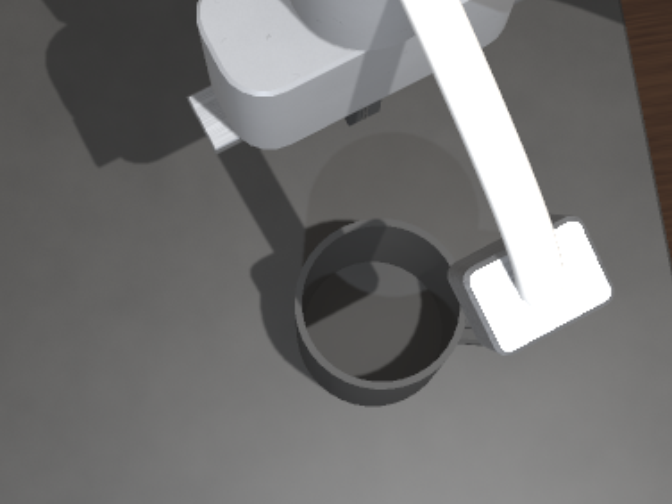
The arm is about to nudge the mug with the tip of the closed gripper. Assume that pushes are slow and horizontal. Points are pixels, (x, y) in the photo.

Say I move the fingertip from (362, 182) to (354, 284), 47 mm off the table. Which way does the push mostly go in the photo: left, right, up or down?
down

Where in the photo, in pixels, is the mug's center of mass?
(387, 321)

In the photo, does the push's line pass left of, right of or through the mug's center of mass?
Left of it

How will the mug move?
It slides, and turns counterclockwise by about 25° (seen from above).
